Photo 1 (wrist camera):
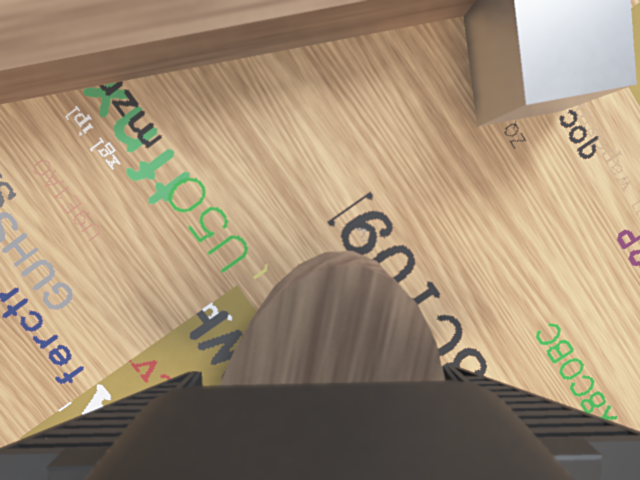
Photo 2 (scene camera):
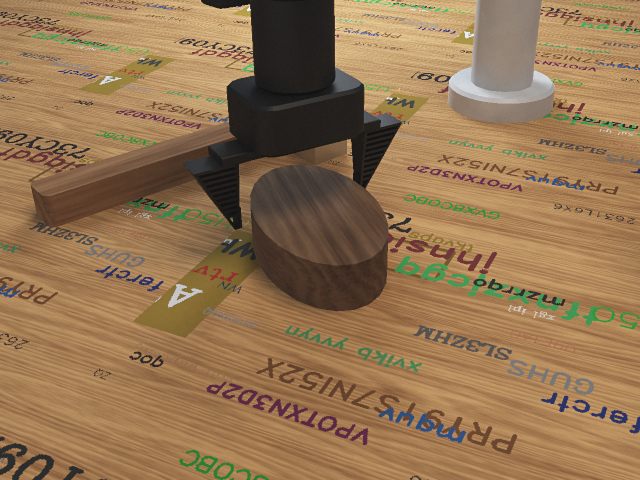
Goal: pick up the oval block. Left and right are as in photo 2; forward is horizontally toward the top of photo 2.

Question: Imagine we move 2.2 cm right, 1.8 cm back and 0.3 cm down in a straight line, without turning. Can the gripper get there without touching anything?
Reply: No.
